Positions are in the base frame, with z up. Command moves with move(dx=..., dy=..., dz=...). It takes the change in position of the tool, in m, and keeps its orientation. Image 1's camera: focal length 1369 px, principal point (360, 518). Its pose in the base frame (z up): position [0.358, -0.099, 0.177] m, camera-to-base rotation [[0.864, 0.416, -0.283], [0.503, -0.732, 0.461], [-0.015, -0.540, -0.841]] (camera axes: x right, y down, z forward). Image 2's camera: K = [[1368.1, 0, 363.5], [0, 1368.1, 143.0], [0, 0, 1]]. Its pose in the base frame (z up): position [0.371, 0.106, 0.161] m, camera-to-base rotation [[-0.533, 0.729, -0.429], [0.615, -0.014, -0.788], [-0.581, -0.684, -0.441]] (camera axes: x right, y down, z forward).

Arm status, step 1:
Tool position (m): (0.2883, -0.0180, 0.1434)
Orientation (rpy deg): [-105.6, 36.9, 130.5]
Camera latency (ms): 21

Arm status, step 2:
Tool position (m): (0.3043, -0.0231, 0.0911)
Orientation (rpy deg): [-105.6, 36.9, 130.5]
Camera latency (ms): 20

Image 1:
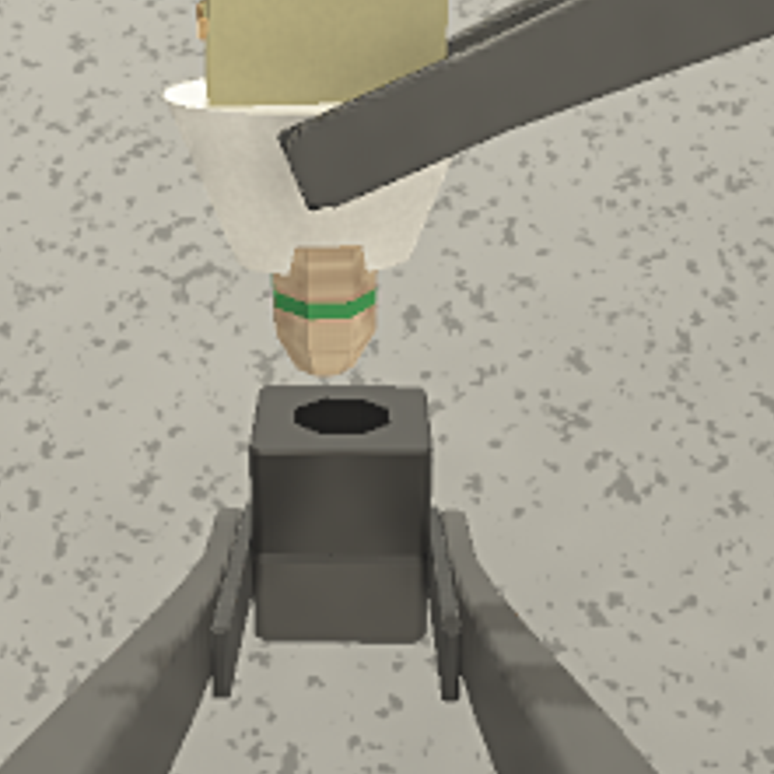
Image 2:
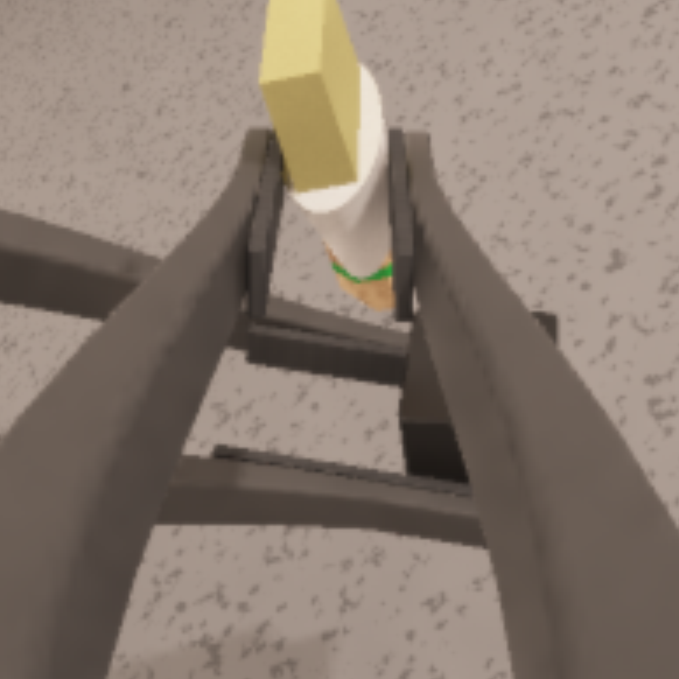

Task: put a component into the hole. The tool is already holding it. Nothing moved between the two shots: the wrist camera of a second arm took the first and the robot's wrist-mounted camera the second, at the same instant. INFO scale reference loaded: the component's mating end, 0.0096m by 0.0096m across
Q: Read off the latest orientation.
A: [-105.6, 36.9, 130.5]
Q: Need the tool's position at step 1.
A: (0.2883, -0.0180, 0.1434)
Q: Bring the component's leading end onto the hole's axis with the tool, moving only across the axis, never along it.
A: move(dx=-0.0036, dy=0.0093, dz=-0.0059)
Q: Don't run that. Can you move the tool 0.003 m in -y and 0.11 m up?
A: move(dx=0.0000, dy=-0.0030, dz=0.1100)
